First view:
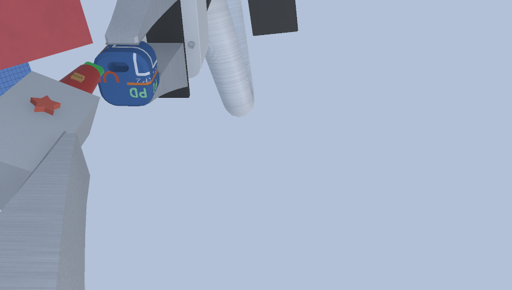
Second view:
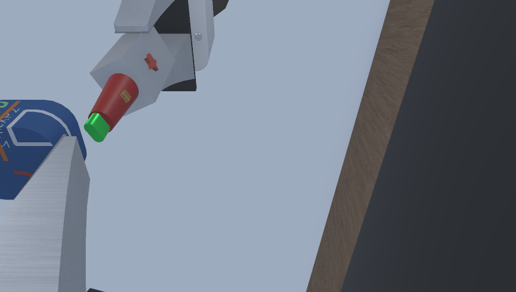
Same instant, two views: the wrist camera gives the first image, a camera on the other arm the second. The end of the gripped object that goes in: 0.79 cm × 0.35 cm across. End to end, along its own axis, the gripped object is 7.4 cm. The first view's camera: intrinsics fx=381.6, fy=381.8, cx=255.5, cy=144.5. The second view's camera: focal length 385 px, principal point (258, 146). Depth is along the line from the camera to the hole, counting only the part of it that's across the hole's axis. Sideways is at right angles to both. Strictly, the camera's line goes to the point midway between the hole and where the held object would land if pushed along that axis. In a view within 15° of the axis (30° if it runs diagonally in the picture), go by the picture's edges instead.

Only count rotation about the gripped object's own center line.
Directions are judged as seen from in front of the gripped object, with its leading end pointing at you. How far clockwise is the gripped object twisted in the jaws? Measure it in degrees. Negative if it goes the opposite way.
-26
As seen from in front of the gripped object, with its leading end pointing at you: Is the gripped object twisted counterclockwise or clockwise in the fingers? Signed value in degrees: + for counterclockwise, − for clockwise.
26
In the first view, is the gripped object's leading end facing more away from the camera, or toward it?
Away
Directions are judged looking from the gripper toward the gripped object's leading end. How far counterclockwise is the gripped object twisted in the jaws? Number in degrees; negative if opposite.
-26
